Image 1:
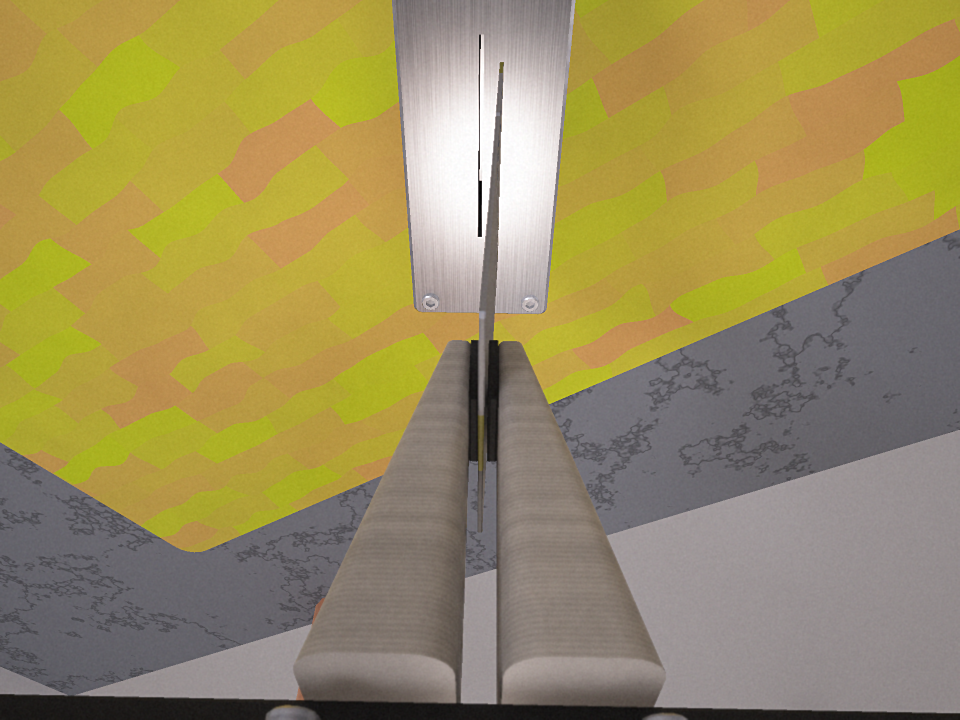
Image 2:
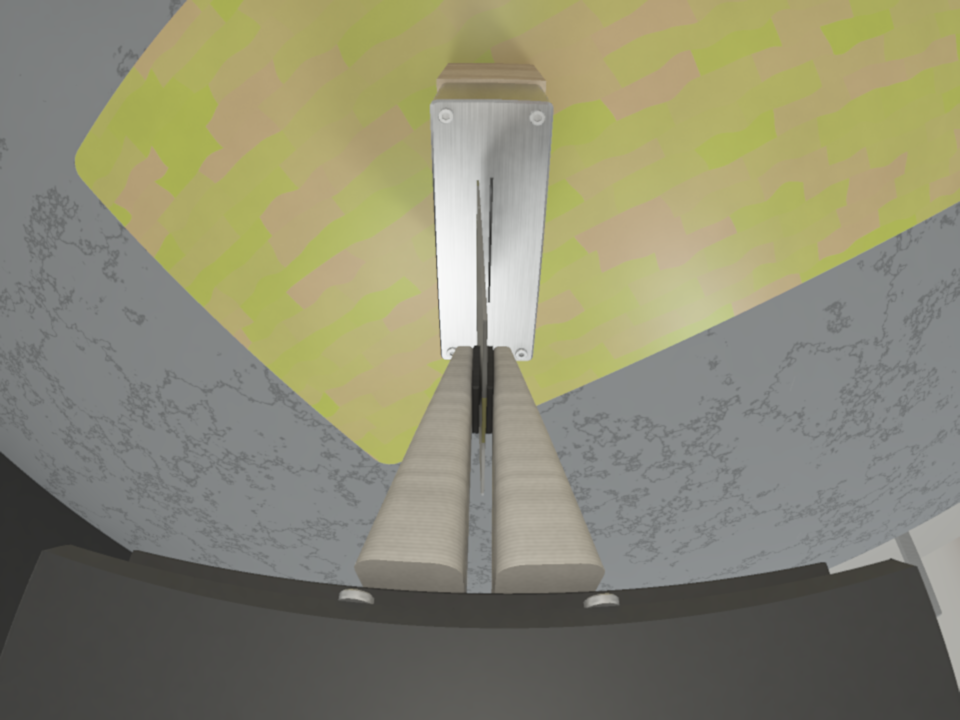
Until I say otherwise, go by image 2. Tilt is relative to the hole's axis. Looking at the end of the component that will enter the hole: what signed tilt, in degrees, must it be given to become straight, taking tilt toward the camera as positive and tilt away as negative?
2°
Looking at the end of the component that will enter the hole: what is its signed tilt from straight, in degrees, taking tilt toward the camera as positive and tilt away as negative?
-2°
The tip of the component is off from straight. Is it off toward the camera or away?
away
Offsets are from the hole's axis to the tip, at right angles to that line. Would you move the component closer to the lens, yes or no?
No
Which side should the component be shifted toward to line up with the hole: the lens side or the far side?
the far side
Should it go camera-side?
No.
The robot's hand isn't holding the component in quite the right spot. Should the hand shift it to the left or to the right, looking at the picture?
It should shift it to the right.
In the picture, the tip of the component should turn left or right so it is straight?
right
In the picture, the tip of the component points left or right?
left
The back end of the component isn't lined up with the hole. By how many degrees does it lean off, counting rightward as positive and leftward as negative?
+2°
